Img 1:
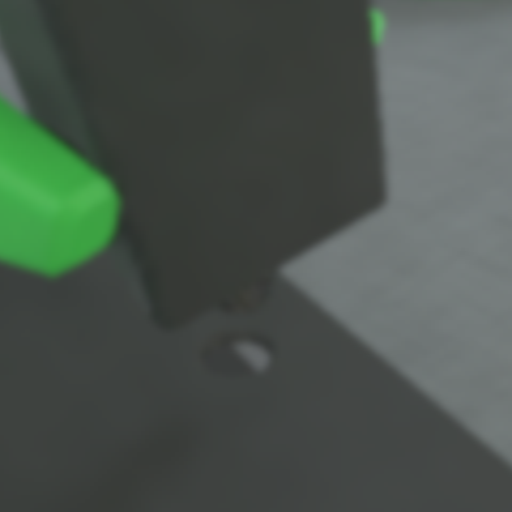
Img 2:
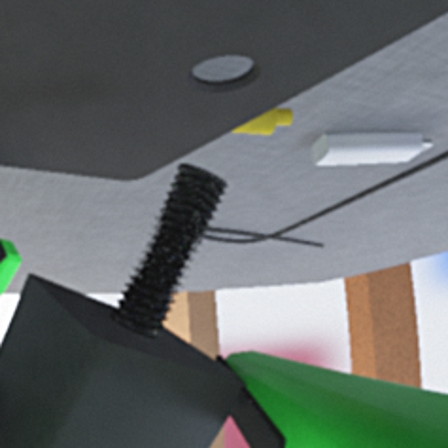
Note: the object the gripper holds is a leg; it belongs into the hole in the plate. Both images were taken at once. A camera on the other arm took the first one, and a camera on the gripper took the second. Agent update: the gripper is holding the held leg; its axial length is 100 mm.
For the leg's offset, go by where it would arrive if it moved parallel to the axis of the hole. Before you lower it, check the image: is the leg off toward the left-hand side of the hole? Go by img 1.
No
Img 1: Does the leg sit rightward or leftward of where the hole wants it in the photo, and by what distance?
Rightward, 1.4 mm
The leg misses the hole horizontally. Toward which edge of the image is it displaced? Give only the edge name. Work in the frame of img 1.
right
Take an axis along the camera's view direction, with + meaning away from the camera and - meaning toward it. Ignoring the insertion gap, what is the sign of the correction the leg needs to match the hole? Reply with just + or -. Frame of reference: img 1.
+
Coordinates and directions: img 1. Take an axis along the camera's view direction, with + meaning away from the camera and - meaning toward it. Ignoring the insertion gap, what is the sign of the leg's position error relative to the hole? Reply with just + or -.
-
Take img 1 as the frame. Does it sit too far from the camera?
No.
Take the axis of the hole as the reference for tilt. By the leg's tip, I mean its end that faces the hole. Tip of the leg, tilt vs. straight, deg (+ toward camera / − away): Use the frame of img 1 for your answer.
-29.7°
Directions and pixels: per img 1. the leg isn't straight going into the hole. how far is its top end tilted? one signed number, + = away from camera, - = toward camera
-29.7°
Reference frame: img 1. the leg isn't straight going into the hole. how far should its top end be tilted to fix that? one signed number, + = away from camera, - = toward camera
+29.7°
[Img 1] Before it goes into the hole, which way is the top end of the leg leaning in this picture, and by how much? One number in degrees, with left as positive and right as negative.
5.7°
